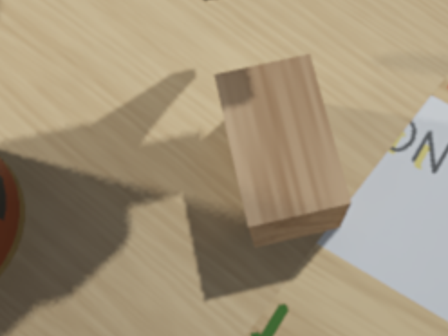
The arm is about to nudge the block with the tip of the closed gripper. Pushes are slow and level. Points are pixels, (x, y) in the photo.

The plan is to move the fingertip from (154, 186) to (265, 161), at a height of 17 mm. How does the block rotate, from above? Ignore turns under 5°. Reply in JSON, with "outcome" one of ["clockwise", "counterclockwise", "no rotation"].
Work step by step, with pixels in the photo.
In the photo, it goes mostly right.
The center of mass is at (281, 155).
The push's line passes through the center of mass.
Pushing right, through the center of mass, slides it with almost no turn.
Answer: {"outcome": "no rotation"}
